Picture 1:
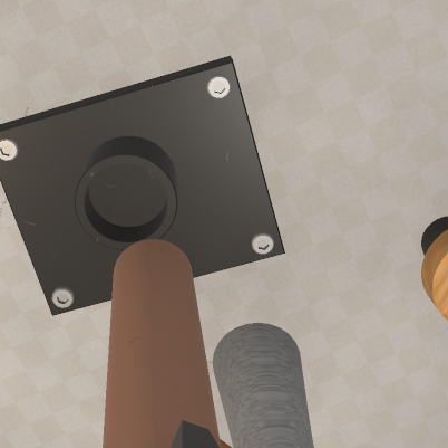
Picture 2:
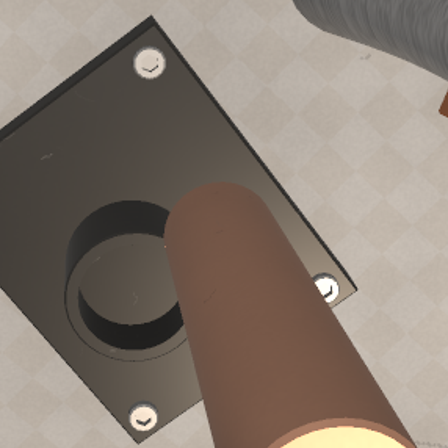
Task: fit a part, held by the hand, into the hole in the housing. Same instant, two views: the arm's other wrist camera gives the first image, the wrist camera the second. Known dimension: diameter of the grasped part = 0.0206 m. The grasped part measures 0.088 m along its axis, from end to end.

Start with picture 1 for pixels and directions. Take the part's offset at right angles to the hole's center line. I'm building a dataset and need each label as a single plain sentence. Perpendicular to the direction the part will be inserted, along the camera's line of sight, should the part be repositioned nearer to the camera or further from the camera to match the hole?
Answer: It should be repositioned nearer to the camera.
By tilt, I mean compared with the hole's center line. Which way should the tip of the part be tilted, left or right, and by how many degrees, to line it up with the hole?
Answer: Right, 3 degrees
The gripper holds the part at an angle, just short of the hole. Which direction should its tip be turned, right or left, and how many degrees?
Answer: Right, 3 degrees
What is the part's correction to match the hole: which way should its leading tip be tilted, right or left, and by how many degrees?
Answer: Right, 3 degrees
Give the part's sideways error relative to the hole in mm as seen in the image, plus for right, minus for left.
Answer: +8.9 mm
